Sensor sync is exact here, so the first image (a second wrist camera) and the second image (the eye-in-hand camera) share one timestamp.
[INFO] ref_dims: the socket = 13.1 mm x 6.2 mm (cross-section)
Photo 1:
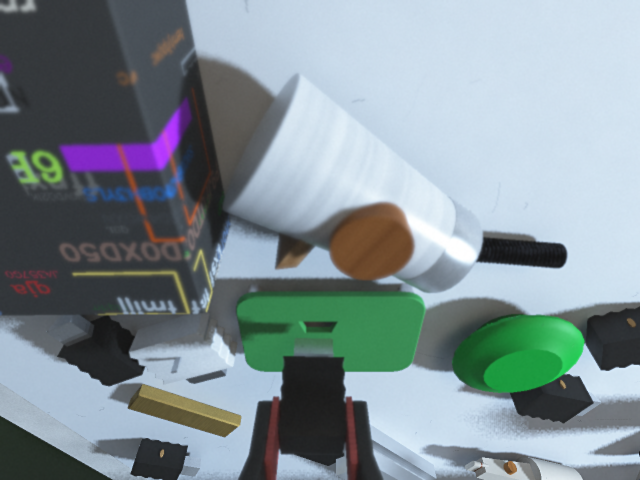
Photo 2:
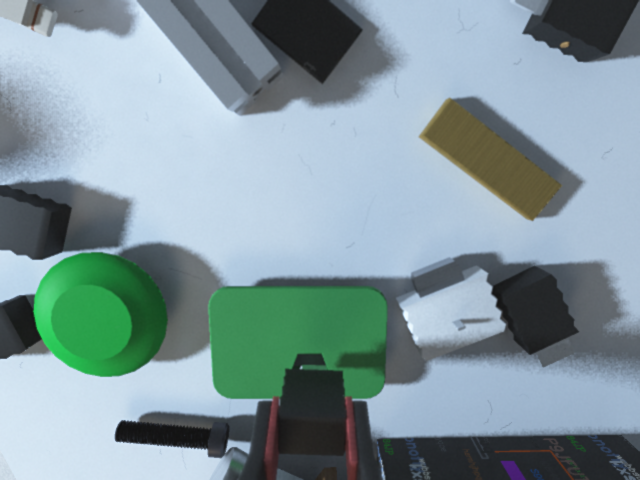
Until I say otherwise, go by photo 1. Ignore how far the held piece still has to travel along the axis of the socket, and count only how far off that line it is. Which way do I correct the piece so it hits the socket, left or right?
right
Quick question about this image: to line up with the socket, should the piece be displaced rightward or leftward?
It should be displaced rightward.
